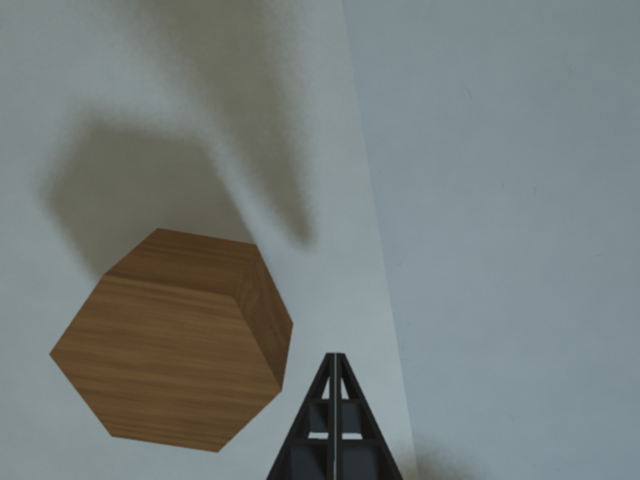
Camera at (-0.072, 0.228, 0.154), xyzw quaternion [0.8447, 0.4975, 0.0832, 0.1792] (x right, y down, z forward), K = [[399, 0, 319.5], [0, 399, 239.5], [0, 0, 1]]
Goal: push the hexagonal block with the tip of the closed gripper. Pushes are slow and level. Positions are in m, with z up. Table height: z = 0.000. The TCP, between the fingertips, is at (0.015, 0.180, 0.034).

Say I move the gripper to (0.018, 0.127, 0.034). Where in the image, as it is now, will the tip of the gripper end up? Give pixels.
(222, 415)

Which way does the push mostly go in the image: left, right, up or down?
left

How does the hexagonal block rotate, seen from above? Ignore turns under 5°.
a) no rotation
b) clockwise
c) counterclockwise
b
